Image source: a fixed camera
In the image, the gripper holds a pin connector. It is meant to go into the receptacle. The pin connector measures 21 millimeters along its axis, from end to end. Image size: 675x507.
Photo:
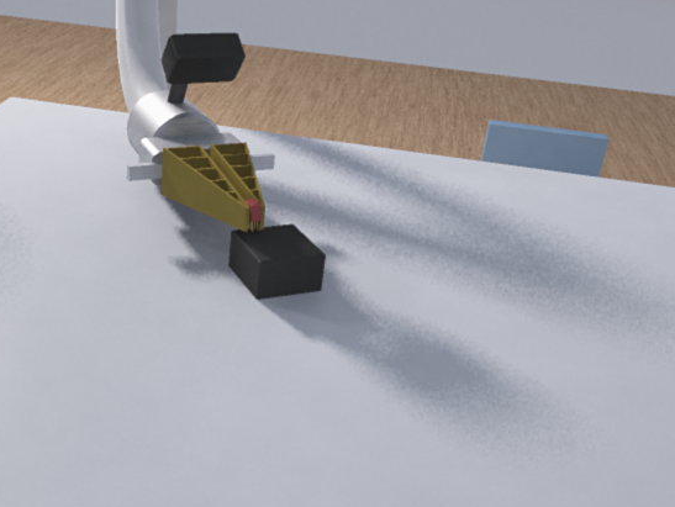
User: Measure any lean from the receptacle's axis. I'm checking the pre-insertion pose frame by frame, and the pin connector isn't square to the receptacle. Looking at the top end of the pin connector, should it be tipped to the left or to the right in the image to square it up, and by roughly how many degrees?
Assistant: To the right, about 6.0°
